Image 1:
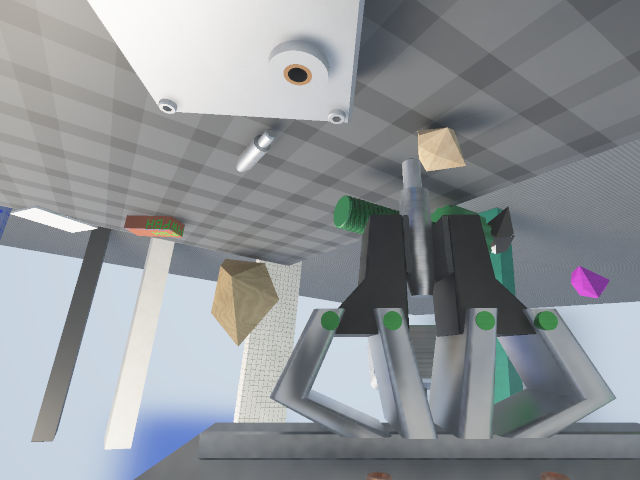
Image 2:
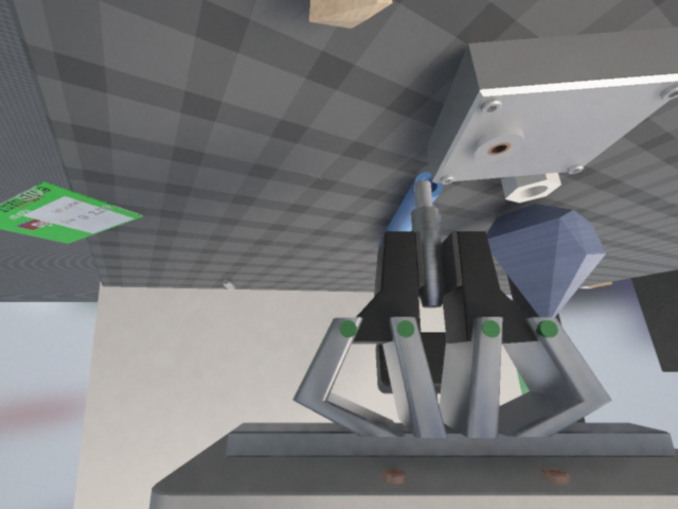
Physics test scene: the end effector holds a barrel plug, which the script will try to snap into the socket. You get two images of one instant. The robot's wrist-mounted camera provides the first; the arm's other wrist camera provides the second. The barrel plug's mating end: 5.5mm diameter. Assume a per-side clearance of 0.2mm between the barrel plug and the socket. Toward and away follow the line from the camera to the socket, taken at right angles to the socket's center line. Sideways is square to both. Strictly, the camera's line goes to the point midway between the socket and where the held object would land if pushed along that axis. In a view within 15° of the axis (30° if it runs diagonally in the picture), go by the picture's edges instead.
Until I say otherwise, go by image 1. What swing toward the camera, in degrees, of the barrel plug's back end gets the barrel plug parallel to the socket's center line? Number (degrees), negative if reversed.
0.9
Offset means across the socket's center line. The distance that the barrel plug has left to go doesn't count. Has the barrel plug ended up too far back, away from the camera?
Yes
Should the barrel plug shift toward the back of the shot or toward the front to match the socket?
Toward the front
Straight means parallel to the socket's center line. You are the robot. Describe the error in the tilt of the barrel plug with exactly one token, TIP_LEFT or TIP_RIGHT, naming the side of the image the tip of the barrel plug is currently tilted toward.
TIP_LEFT
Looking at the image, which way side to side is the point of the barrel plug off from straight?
Left
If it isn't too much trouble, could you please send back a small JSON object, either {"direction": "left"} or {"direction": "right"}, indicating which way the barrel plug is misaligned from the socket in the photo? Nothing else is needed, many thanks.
{"direction": "right"}
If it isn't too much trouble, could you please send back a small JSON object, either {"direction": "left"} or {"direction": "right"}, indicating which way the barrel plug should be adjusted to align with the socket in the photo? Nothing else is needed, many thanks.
{"direction": "left"}
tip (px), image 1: (410, 160)
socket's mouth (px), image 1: (297, 75)
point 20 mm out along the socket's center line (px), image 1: (290, 132)
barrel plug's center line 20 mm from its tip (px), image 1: (415, 220)
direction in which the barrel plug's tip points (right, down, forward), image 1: [0.00, -0.96, 0.29]
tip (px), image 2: (422, 182)
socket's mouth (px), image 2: (499, 149)
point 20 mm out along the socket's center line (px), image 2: (510, 194)
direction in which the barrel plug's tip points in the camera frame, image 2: [0.00, -0.96, 0.29]
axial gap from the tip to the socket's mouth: 18.7 mm
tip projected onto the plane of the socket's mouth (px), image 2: (414, 135)
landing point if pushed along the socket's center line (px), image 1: (411, 110)
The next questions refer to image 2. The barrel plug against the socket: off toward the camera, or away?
toward the camera
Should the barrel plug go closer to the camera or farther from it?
Farther
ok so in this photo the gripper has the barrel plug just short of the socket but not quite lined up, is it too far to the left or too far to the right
too far to the left
